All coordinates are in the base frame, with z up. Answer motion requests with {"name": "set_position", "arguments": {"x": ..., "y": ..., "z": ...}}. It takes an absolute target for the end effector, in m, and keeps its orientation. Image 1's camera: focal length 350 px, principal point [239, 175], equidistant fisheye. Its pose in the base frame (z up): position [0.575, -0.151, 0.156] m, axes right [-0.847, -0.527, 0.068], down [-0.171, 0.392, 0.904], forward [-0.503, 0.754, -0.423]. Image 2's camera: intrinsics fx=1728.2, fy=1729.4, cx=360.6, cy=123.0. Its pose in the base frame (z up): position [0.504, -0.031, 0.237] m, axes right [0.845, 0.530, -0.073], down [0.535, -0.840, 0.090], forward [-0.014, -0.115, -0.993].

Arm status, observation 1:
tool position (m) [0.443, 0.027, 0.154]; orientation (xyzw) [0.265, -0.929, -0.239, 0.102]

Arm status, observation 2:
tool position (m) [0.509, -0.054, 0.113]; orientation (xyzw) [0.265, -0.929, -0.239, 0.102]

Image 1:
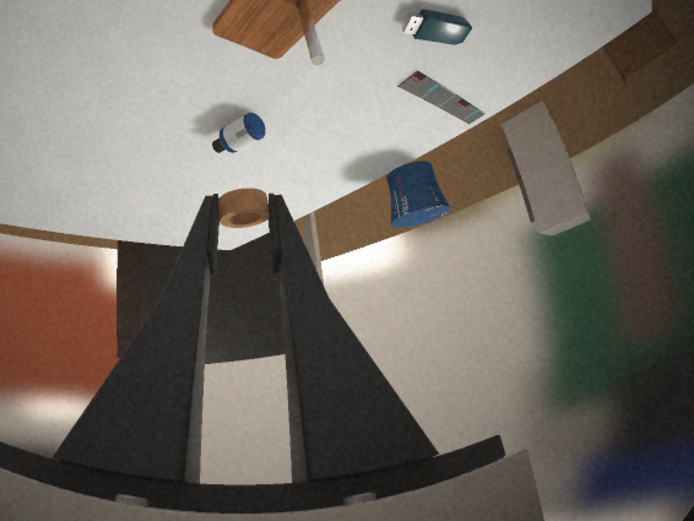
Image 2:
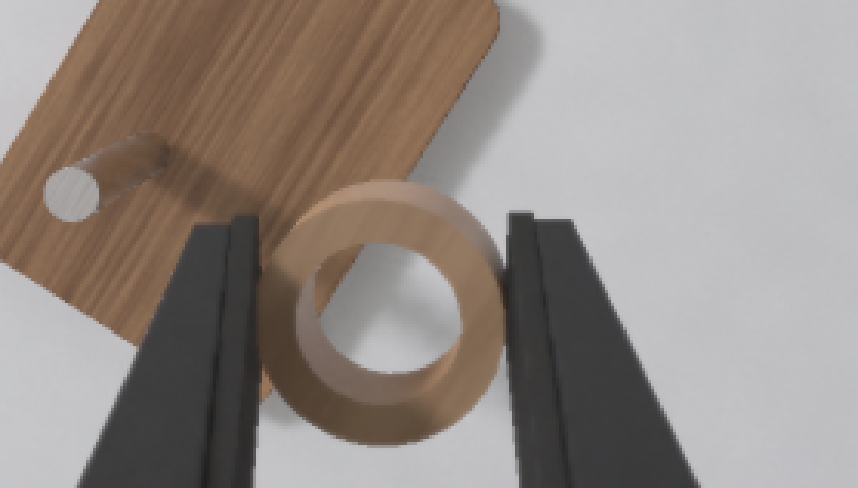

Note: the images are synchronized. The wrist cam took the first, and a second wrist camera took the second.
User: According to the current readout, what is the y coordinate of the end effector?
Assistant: -0.054 m
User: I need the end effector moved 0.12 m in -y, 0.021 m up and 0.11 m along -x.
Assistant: {"name": "set_position", "arguments": {"x": 0.399, "y": -0.174, "z": 0.134}}
